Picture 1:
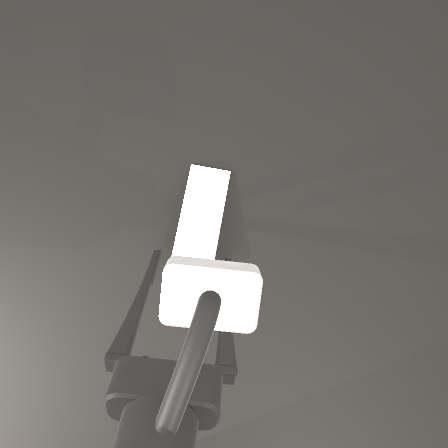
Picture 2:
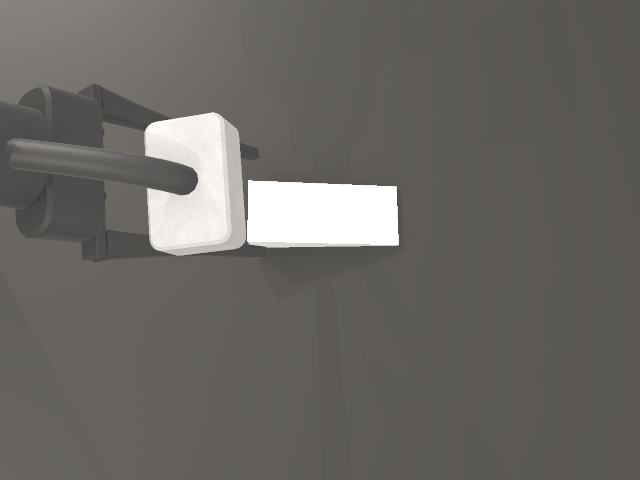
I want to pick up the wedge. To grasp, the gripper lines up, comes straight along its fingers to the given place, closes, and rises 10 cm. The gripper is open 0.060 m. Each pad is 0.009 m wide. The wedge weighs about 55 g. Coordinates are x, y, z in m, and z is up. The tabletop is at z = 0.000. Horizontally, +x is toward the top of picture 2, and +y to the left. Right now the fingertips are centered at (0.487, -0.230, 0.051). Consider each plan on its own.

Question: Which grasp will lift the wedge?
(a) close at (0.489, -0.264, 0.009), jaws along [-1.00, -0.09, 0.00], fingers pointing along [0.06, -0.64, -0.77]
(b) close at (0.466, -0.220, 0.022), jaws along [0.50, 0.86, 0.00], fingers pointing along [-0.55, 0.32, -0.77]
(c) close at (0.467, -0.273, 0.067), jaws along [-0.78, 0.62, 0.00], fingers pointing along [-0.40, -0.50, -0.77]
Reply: (a)
